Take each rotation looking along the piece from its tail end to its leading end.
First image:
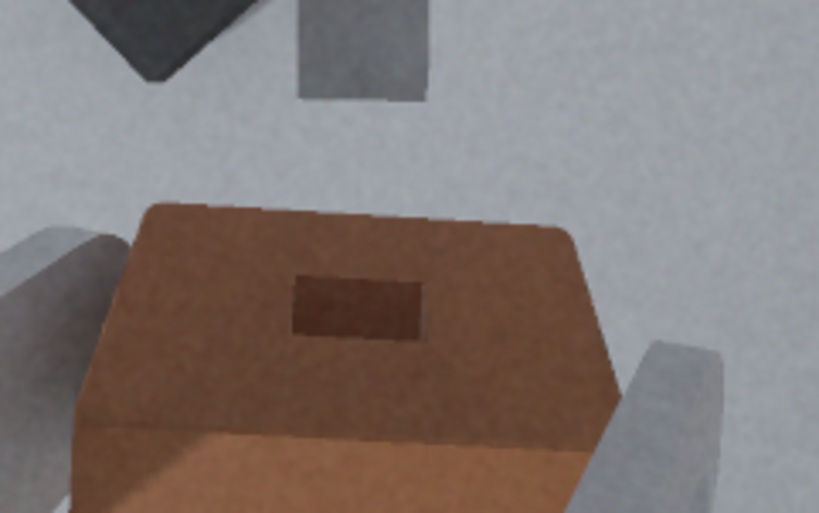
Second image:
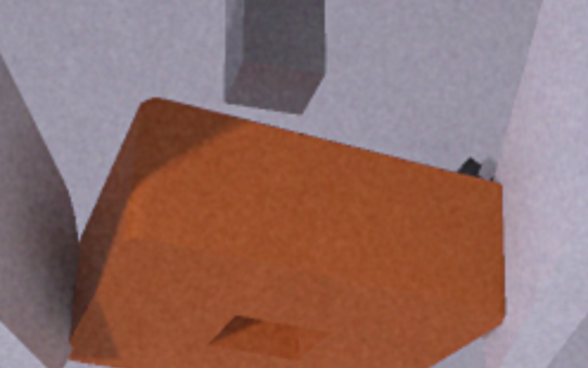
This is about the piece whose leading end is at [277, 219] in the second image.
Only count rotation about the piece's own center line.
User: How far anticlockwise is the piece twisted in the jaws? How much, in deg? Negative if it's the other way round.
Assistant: -22
